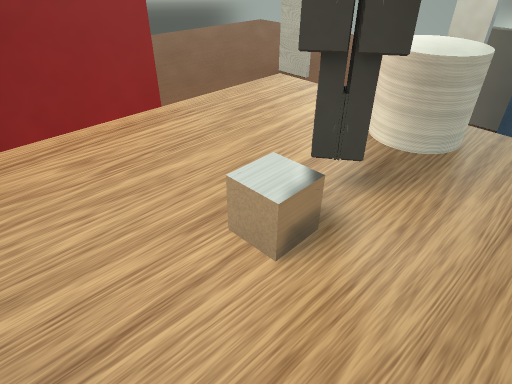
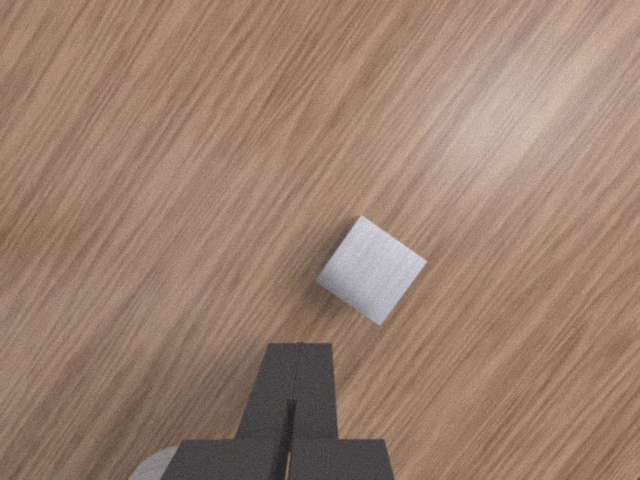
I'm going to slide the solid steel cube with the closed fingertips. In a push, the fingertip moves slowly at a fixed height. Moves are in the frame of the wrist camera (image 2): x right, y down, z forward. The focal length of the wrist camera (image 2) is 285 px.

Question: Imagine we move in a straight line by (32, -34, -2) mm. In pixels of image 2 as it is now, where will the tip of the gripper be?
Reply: (372, 286)

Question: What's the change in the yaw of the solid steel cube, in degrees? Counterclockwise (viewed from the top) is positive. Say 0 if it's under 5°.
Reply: 36
